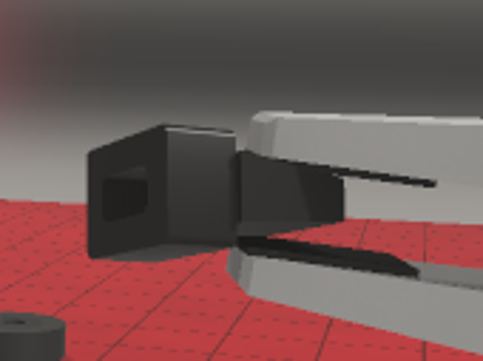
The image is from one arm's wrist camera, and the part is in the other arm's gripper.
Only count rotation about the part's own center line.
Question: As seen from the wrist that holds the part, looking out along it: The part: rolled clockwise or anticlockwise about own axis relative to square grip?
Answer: clockwise
